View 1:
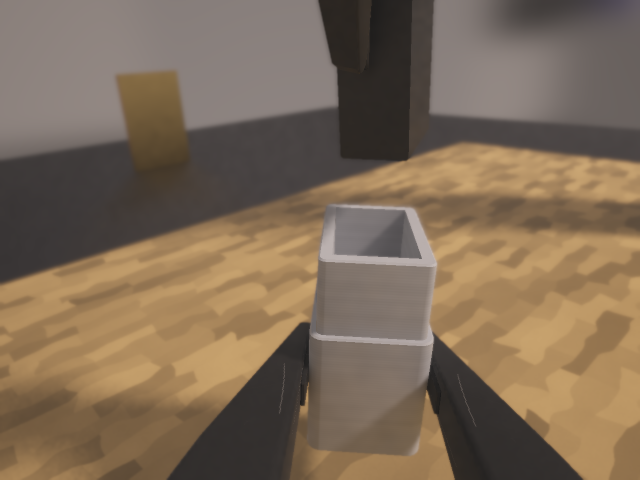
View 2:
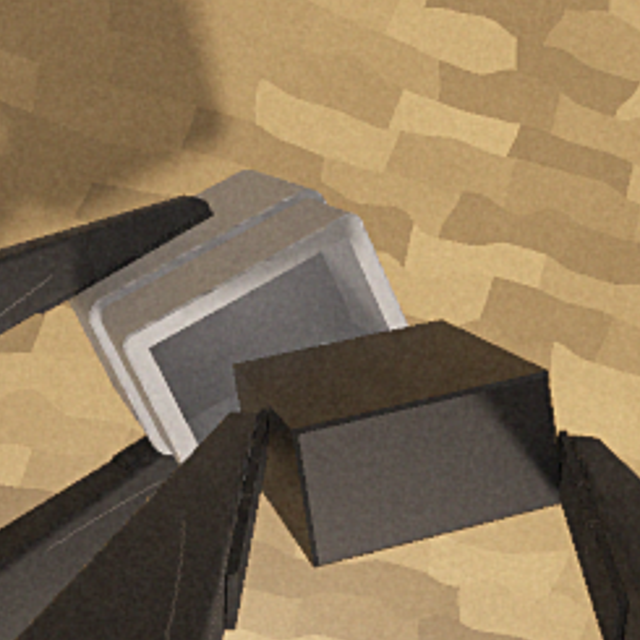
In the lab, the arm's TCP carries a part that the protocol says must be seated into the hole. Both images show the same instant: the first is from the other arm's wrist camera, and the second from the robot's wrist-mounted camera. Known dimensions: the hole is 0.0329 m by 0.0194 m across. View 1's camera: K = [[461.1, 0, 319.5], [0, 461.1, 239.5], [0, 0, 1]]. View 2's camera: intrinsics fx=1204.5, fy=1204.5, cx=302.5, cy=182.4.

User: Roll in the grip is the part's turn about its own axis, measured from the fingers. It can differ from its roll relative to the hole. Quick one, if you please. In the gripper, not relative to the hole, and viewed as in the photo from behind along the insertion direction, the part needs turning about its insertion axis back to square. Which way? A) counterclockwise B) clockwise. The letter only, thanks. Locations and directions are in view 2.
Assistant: B

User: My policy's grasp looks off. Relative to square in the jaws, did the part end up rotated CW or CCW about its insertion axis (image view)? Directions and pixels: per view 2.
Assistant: CCW

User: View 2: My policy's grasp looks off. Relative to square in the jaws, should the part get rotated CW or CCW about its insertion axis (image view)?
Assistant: CW

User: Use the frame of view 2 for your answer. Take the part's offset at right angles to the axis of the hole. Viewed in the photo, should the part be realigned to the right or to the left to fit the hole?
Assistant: Left

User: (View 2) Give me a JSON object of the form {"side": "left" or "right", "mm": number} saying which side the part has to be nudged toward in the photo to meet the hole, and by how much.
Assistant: {"side": "left", "mm": 2.4}

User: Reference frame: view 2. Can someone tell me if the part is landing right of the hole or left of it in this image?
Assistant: It's landing right of it.

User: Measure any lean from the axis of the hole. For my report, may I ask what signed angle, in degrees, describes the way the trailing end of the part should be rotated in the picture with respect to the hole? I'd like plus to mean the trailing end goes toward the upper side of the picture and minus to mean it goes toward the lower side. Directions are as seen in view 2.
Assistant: -3°

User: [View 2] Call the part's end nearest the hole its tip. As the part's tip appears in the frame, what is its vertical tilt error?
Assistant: Tip tilted down

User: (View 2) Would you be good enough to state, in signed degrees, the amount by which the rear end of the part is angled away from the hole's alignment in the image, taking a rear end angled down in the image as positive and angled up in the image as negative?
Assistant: -3°

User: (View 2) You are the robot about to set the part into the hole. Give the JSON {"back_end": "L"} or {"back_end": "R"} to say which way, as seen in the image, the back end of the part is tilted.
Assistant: {"back_end": "L"}

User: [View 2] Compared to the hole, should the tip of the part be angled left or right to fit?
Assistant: Left.

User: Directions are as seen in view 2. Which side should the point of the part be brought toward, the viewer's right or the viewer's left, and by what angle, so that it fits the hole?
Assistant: The viewer's left, 5°

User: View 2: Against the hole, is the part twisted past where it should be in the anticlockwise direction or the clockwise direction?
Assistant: clockwise

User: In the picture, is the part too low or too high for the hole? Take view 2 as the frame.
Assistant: It's too low in the picture.

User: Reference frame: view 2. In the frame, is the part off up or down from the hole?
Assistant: down

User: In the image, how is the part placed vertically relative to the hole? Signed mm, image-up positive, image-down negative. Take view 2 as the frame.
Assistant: -1.2 mm
